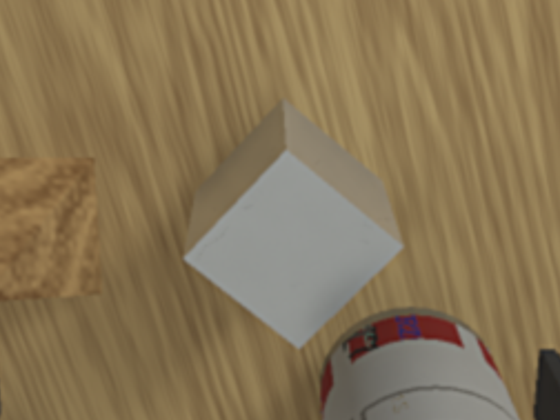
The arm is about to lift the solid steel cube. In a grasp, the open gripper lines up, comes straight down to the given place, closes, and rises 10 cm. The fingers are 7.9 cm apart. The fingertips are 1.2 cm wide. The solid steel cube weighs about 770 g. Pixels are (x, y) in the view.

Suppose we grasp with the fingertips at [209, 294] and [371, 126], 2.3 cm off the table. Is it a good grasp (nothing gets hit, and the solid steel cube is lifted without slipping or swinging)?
Yes
